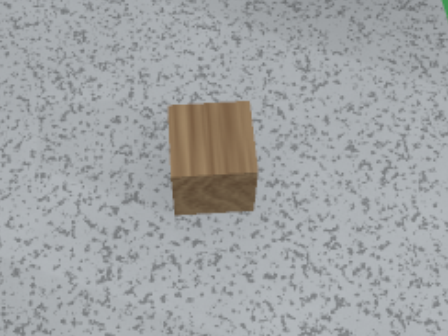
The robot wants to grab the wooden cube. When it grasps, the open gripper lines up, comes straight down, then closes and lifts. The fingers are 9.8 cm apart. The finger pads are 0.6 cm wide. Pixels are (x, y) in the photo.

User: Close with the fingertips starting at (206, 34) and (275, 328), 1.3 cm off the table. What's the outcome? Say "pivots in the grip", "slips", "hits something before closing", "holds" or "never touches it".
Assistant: holds
